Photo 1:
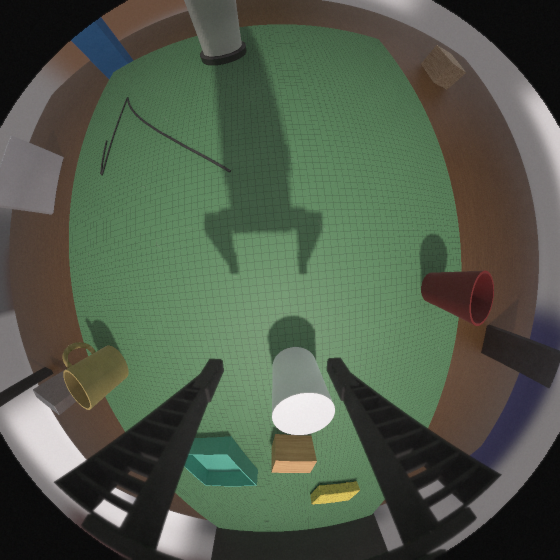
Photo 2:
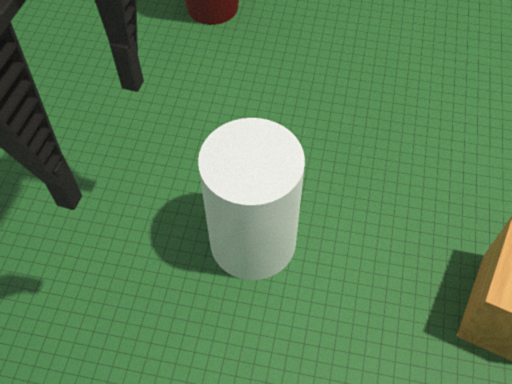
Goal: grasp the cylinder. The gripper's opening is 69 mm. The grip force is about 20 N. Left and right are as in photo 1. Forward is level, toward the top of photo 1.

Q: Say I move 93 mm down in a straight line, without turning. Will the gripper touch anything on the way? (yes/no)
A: no
